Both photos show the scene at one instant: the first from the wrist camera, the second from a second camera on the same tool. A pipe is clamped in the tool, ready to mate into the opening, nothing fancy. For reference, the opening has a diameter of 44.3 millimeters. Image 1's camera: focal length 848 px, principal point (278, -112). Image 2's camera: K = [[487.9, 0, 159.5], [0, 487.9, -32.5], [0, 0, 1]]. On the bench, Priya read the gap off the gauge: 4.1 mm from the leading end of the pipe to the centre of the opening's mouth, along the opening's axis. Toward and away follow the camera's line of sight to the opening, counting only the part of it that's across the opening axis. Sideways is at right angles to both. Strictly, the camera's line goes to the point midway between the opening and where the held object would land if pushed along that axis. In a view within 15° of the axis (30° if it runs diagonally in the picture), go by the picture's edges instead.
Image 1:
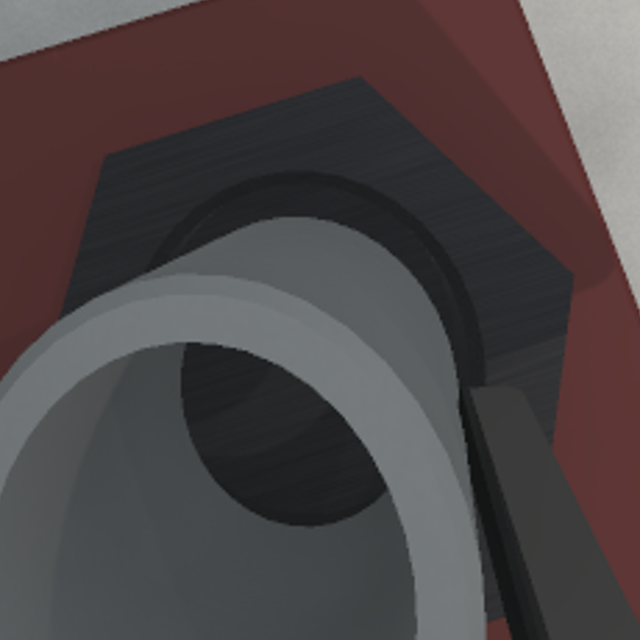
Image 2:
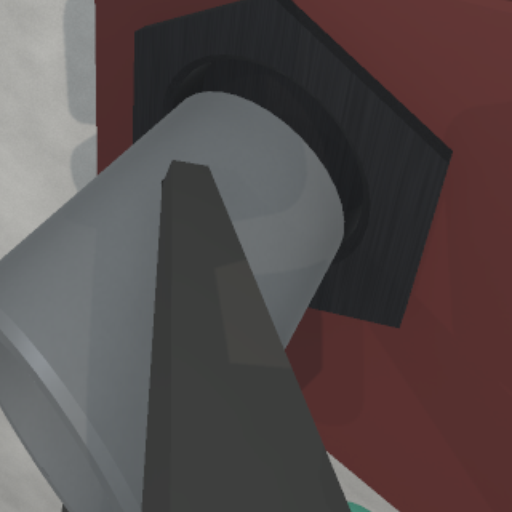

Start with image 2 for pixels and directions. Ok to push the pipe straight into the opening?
Not yet. Tilt the pipe's rear end 6° nearer to the camera, pivoting on its leading end. Then push it straight in.

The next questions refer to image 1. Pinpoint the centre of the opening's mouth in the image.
(301, 363)

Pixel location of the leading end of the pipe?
(298, 384)

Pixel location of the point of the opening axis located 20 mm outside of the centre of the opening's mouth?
(295, 408)

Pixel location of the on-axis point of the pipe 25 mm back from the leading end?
(261, 454)

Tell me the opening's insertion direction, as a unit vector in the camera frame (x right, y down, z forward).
[0.06, 0.29, 0.96]

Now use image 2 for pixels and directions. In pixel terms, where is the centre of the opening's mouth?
(250, 162)

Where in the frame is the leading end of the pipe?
(246, 178)

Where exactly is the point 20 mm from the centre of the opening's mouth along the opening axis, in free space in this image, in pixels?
(196, 222)

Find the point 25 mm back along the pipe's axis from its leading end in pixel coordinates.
(168, 274)

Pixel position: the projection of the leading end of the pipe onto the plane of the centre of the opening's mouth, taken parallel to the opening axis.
(256, 167)

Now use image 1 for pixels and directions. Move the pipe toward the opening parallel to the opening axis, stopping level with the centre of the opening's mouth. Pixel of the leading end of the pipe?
(299, 376)
